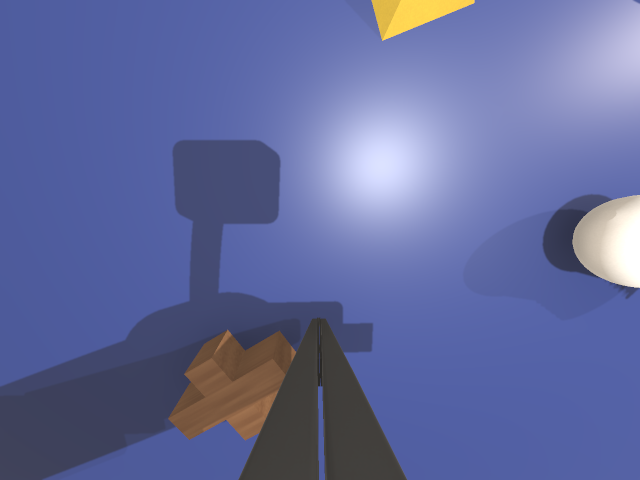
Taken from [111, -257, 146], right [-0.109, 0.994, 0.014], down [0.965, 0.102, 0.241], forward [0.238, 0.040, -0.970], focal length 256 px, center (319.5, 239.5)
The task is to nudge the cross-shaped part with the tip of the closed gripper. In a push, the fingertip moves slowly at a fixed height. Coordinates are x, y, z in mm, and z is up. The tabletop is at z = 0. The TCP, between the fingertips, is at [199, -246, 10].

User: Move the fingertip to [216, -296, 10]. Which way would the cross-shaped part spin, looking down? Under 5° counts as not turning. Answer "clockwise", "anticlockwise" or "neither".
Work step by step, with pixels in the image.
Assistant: The push goes from [319, 329] to [234, 347].
In the image, it goes mostly left.
The center of mass is at [236, 383]. Projected to the push's height, it's at [237, 379].
The push's line passes above the center of mass.
Pushing left, above the center of mass, turns it counterclockwise.
Answer: anticlockwise
